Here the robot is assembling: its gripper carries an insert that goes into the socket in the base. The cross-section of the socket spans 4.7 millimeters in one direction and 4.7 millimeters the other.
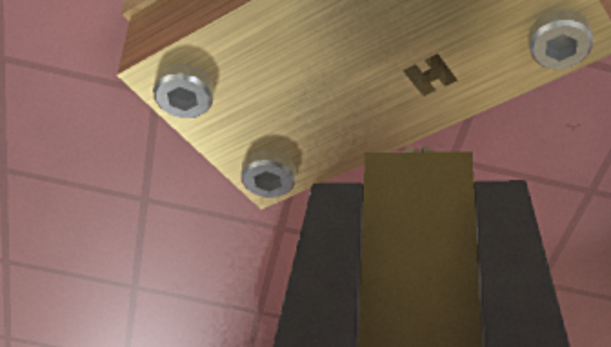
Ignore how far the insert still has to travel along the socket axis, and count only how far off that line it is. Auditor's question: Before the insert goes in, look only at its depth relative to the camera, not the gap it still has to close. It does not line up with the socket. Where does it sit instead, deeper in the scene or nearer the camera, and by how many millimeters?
Deeper in the scene, 2.4 mm
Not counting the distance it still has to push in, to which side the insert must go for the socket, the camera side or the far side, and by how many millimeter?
To the camera side, 2.4 mm.
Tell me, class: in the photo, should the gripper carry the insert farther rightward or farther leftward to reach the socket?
It should carry it farther rightward.
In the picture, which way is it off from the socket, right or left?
left
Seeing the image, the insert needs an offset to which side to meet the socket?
The right
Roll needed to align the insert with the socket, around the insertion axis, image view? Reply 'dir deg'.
ccw 31
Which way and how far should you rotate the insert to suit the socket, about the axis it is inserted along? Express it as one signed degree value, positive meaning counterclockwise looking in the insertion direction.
+31°
